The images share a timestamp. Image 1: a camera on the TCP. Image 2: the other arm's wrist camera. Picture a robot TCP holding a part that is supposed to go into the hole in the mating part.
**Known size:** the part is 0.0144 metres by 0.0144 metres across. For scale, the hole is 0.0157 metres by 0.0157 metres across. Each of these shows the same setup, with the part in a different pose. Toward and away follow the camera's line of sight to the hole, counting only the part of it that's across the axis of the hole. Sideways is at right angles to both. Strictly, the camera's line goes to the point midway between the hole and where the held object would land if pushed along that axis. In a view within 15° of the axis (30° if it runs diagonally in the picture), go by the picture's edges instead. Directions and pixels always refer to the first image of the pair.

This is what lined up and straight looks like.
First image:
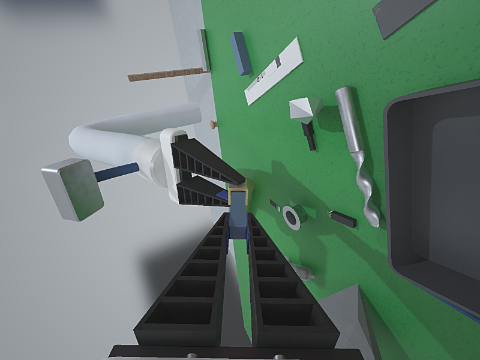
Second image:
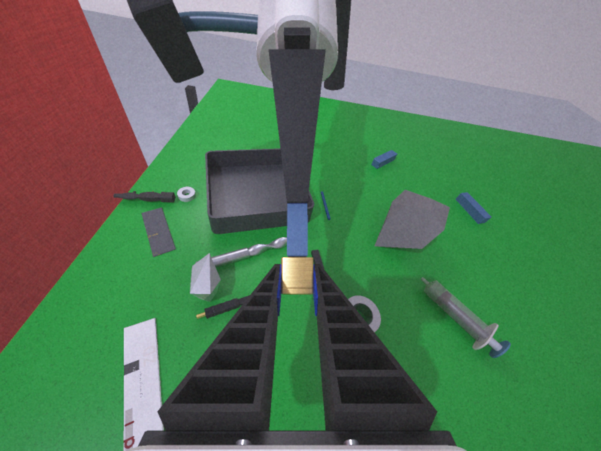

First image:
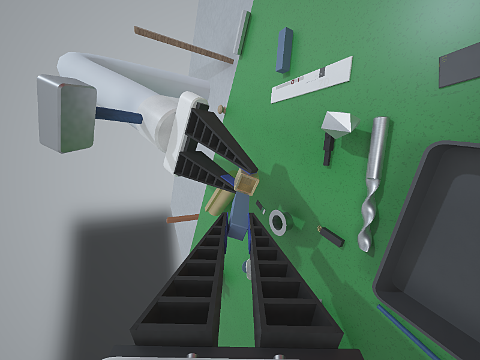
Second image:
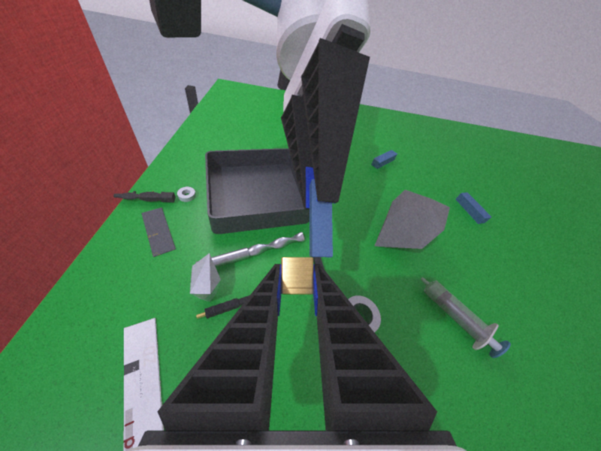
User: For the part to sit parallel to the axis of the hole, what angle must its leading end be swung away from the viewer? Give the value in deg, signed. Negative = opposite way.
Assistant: -1
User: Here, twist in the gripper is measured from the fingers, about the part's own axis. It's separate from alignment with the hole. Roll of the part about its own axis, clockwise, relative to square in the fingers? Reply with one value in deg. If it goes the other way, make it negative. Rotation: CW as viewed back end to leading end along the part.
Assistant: 17
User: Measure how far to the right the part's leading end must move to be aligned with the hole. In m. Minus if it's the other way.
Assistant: 0.0068
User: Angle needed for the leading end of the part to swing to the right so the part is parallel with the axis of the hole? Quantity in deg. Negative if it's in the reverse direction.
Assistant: -4
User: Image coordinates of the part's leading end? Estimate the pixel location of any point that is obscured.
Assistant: (240, 198)
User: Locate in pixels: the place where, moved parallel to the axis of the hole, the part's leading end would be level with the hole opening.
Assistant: (240, 198)

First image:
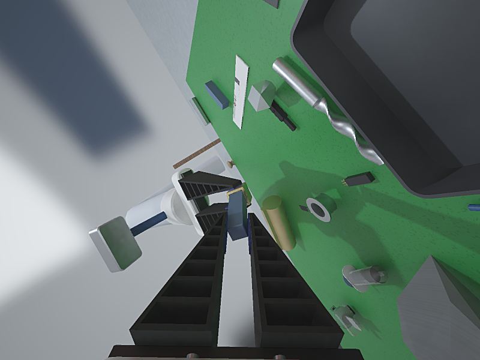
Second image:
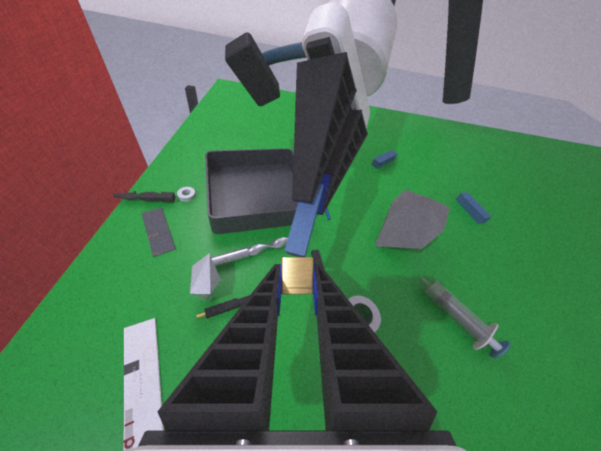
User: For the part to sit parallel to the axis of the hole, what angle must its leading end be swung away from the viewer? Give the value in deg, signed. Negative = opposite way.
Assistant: 9
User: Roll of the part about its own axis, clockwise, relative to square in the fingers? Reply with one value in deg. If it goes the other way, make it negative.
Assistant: -21
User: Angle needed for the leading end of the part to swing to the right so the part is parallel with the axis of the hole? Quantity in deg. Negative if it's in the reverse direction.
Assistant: 13
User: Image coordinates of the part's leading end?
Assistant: (238, 197)
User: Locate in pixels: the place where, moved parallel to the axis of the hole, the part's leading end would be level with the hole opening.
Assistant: (238, 197)

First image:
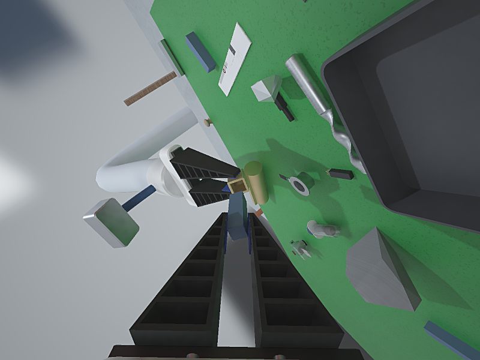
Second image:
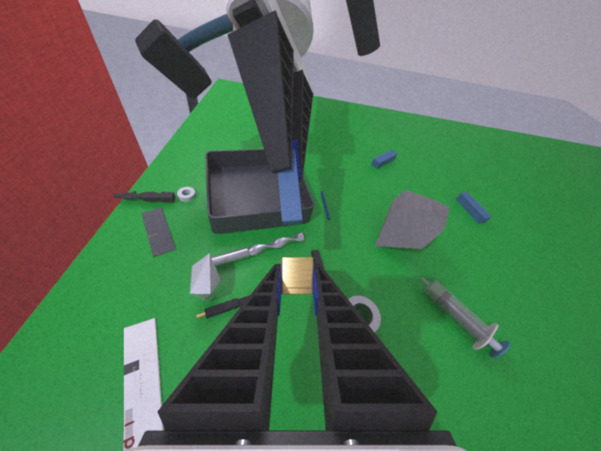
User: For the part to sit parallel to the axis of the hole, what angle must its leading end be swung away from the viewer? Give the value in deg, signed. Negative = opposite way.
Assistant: -5
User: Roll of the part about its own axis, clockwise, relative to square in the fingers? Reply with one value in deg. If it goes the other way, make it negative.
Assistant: -20
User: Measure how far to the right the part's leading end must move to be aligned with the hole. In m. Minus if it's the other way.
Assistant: 0.0011
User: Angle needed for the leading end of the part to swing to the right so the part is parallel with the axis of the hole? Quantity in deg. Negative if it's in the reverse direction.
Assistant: -2
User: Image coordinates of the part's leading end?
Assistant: (238, 197)
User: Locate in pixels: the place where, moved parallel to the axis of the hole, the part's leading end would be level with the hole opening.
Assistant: (237, 185)

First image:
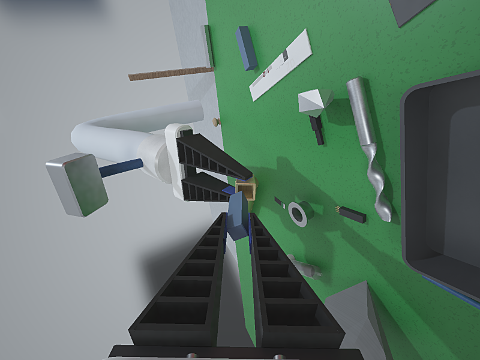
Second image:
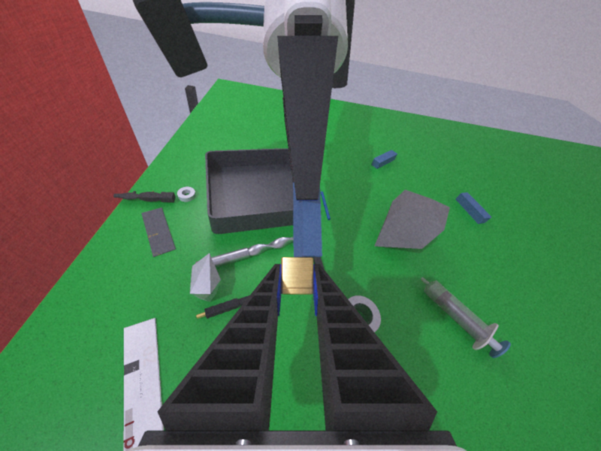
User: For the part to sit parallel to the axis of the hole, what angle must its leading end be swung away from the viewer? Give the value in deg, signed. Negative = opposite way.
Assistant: -1
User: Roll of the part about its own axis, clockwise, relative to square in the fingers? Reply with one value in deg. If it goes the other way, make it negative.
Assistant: -28
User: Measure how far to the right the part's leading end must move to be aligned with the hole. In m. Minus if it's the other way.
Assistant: 0.0072
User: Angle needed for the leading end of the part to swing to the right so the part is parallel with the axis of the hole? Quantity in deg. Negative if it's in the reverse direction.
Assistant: -1
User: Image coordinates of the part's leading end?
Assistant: (238, 198)
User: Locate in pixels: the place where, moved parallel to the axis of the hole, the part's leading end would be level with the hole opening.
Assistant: (238, 197)

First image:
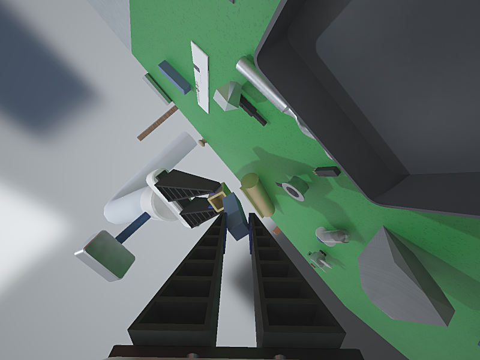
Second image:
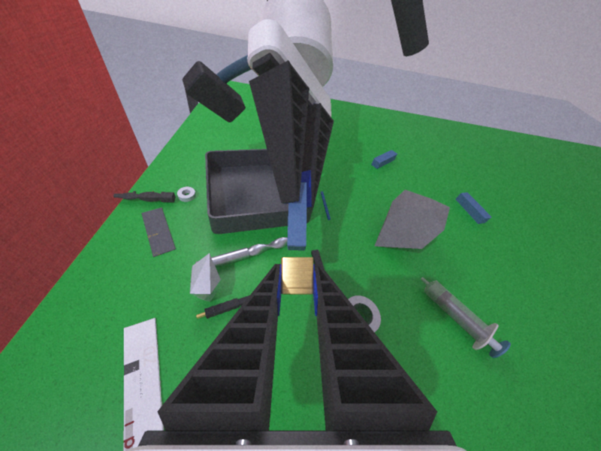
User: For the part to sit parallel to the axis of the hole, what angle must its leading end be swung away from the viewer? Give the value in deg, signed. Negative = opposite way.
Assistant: -4
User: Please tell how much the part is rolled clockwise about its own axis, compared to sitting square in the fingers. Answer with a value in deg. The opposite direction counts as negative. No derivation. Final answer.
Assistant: -32
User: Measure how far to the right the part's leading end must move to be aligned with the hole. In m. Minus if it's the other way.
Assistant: -0.0121
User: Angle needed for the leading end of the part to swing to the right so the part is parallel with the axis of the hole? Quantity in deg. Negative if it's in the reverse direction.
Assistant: 8
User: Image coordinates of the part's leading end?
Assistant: (231, 199)
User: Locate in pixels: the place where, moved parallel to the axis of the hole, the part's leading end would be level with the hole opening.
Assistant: (231, 195)
